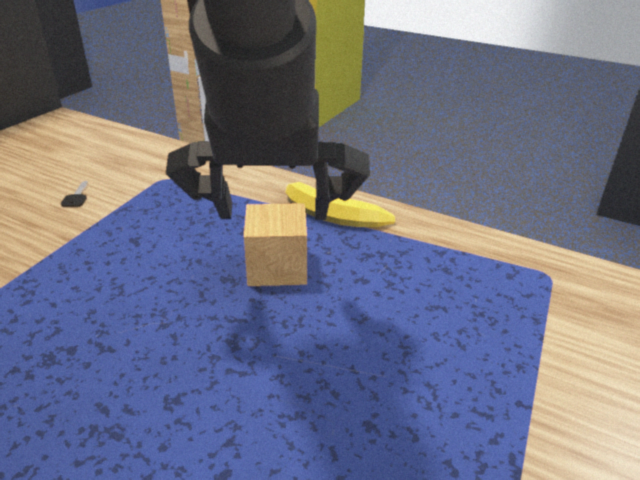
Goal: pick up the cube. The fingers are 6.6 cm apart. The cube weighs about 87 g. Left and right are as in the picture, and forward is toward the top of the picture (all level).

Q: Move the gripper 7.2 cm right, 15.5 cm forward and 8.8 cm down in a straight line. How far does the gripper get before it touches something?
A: About 5.2 cm
